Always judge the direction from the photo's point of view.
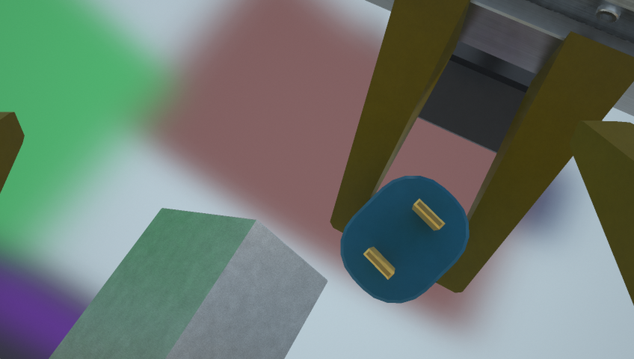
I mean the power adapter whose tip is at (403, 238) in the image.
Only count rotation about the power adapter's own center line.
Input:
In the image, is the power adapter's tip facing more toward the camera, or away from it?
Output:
toward

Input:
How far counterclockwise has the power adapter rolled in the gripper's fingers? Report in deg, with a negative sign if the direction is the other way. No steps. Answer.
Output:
-18

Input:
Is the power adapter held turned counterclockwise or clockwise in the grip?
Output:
clockwise
